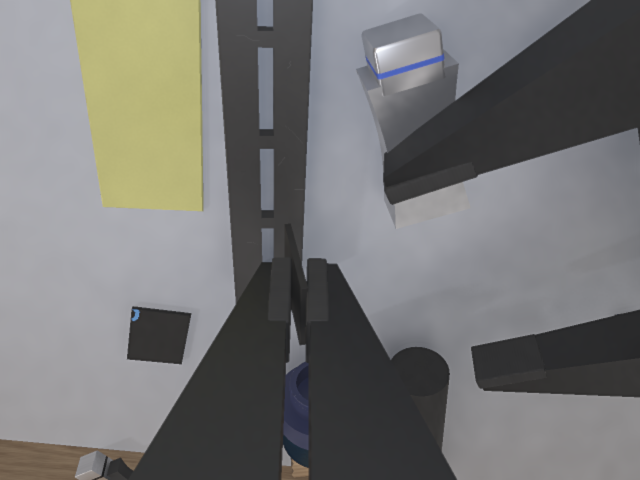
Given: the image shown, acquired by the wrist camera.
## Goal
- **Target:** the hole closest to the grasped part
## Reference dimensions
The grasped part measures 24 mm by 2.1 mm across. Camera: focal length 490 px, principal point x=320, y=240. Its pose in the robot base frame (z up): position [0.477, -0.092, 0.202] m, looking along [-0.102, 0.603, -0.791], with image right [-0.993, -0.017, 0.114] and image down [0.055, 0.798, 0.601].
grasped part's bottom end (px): x=287, y=251
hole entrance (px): x=268, y=257
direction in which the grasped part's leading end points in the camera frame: [-0.20, -0.60, 0.78]
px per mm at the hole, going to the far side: 2.1
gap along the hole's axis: 7 mm
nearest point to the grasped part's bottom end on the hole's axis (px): x=268, y=270
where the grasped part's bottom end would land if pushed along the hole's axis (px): x=286, y=239
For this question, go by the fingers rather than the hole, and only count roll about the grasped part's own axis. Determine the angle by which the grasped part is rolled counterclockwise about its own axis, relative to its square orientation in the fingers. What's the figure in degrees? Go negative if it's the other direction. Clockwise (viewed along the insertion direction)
0.0
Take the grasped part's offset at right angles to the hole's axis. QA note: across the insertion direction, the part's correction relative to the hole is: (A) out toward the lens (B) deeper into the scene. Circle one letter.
B
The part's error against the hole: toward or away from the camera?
Toward
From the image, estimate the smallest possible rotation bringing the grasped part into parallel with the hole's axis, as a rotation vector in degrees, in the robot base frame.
[0, 5, 0]
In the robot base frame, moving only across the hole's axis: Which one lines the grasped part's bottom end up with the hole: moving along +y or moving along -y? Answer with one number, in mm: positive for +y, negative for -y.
+8
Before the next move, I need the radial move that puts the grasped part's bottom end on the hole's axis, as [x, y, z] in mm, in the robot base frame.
[6.8, 8.0, 0.0]
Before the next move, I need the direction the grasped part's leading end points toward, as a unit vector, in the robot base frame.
[0.09, 0.00, -1.00]
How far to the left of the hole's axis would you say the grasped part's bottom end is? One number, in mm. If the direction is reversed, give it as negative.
-7
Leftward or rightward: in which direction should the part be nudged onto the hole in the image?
Leftward
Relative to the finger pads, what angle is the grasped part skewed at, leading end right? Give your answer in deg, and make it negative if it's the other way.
-10.4
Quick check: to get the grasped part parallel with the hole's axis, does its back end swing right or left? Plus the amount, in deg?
left, 5.0 deg
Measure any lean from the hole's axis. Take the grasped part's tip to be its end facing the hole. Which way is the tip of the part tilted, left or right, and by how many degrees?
Left, 5.0 degrees
